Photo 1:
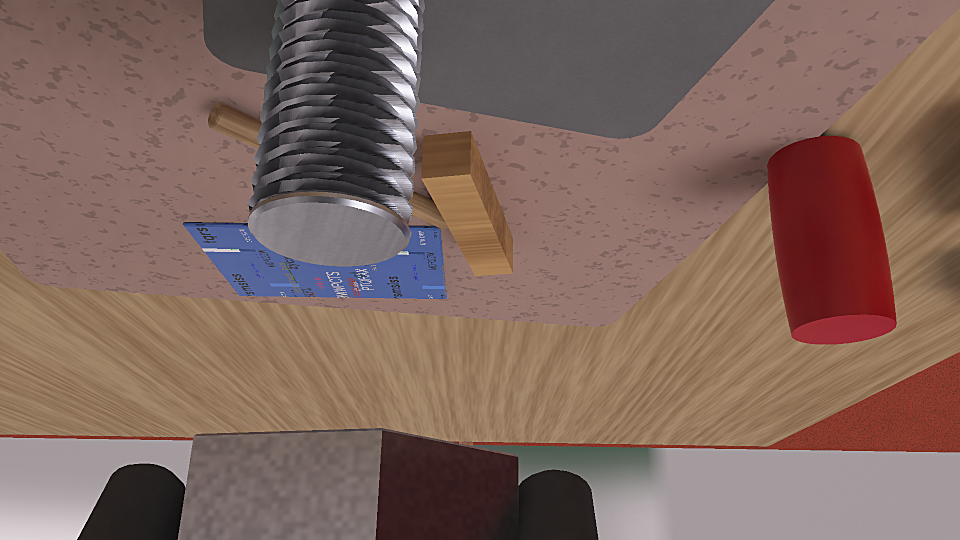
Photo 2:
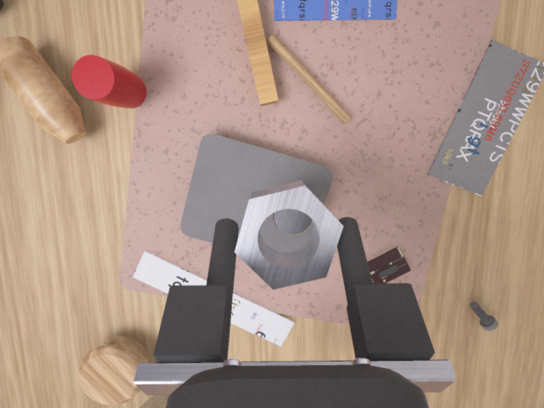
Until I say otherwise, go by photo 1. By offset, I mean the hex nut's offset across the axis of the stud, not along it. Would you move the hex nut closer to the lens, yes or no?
Yes
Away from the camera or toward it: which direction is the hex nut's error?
Away from the camera.
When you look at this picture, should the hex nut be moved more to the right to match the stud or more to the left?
left
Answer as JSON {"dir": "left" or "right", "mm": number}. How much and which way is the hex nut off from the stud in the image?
{"dir": "right", "mm": 5}
